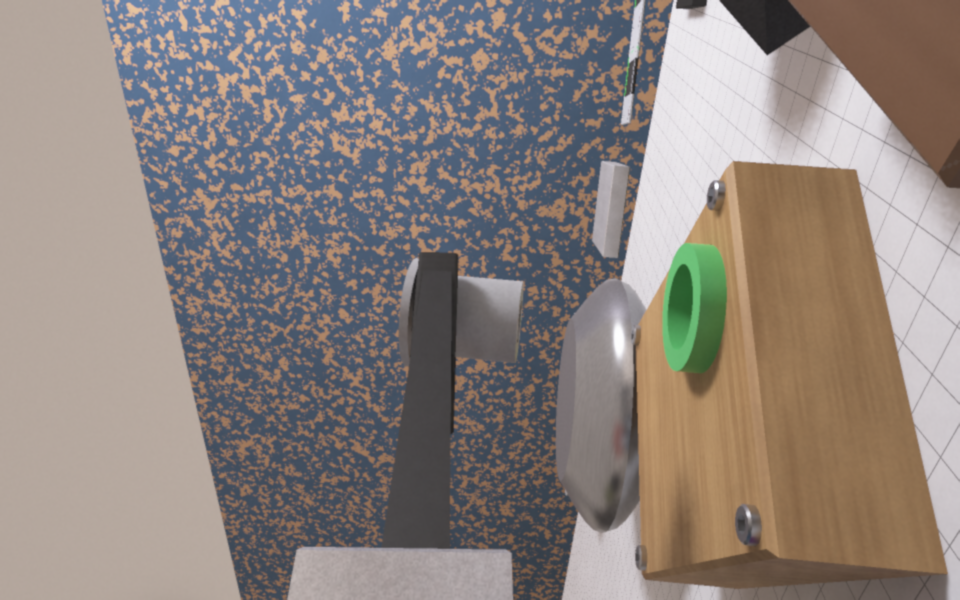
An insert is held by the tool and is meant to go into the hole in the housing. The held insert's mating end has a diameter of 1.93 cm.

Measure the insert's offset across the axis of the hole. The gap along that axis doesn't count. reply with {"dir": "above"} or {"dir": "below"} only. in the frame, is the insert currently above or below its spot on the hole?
{"dir": "below"}

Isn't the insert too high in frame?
No

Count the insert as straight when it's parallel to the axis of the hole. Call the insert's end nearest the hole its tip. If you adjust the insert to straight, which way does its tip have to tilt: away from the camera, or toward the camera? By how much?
Away from the camera, 4 degrees

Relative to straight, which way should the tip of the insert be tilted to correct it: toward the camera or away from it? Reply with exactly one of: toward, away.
away

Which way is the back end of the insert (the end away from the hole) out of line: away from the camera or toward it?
Away from the camera
